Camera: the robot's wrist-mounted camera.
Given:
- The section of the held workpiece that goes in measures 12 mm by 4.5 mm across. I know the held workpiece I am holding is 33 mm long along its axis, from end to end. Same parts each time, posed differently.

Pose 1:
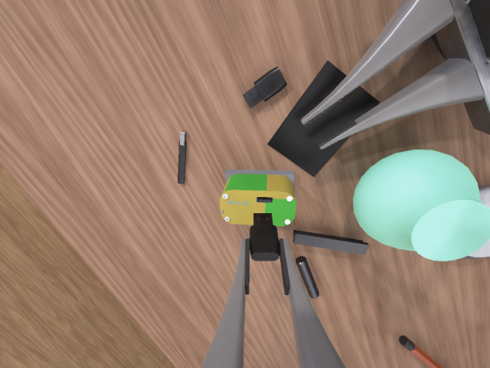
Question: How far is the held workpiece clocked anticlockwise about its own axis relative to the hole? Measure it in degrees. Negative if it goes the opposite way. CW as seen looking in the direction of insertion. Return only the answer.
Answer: 0
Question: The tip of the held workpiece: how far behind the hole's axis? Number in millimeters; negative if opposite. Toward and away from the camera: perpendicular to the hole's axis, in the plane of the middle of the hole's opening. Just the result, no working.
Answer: -3.4
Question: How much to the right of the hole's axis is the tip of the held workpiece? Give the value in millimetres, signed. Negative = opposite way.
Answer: -1.0
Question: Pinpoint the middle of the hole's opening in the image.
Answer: [264, 199]

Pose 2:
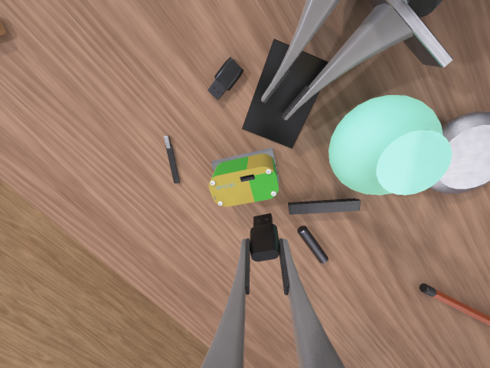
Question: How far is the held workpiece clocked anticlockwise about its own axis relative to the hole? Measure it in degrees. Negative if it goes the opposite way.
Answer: 1
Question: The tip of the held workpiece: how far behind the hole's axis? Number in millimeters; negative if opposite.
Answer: 4.6
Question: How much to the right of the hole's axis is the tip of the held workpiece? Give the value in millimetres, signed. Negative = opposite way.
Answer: 13.4
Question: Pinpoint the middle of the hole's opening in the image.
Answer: [247, 178]

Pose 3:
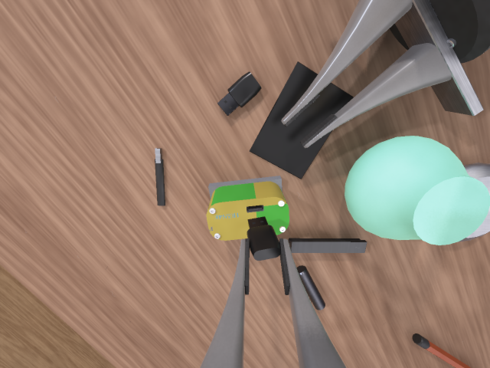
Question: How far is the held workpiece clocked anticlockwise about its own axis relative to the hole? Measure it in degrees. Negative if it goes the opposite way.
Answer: 1
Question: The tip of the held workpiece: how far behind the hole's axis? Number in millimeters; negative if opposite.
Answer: 2.3
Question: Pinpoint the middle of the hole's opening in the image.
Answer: [255, 208]

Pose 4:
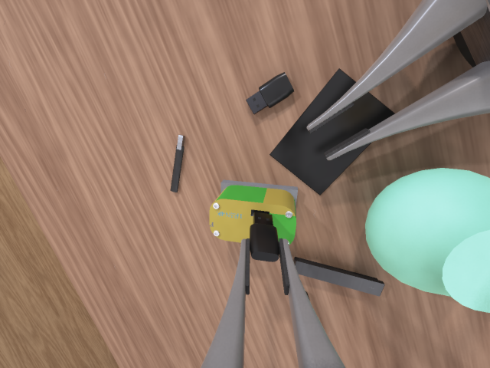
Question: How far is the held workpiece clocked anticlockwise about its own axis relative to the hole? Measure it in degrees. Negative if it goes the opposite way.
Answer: -10
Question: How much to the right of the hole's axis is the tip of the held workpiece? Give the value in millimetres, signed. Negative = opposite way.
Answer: 1.8
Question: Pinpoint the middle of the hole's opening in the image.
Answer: [260, 213]

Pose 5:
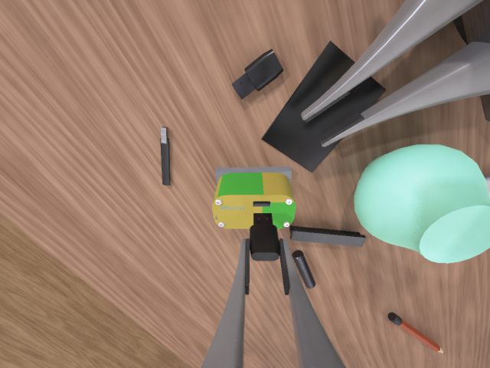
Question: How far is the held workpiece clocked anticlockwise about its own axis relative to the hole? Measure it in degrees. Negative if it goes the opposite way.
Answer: 0
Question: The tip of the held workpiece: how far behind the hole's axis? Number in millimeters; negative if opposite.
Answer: 0.0
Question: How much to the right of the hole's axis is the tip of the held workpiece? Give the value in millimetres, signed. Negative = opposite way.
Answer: 0.0
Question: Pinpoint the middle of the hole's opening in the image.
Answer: [261, 203]

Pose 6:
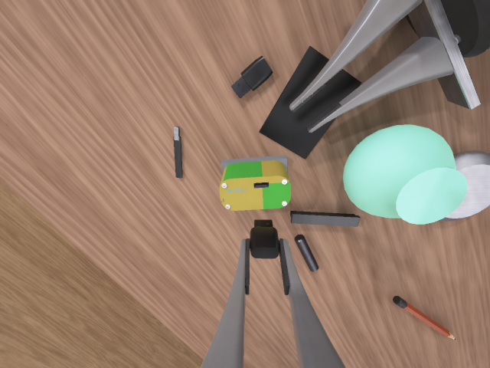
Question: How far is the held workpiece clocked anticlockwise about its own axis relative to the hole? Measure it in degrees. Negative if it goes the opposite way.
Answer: -4
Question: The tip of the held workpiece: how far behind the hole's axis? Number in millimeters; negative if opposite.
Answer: 5.3
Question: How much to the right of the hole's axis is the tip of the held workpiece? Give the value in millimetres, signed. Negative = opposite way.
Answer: -0.5
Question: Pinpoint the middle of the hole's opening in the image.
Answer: [261, 185]

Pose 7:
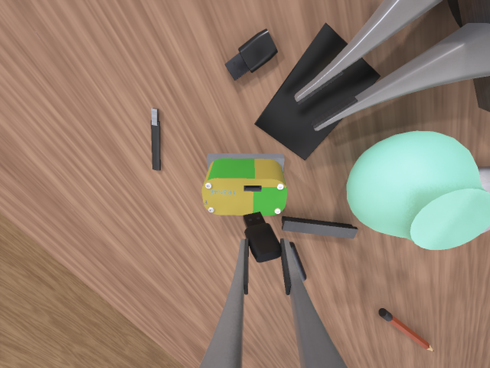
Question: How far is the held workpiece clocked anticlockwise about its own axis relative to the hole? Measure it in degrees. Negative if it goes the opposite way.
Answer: 2
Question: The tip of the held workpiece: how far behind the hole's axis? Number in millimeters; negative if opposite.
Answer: 10.5
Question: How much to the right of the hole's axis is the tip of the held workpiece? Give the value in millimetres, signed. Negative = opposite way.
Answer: -0.8
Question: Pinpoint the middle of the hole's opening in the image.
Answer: [252, 188]

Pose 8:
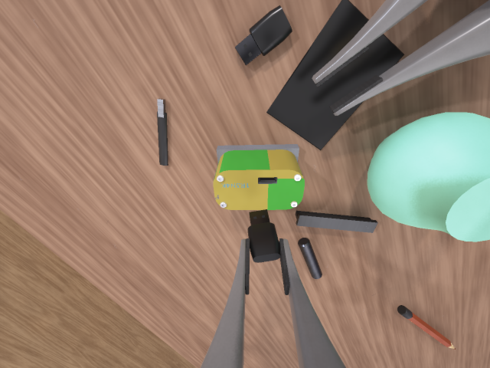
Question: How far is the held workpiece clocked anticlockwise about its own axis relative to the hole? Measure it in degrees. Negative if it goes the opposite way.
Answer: 6
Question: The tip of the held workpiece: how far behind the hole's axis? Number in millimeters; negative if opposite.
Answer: 17.4
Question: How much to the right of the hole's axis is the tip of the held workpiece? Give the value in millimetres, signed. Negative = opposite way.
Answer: -7.6
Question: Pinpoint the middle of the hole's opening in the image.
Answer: [267, 180]
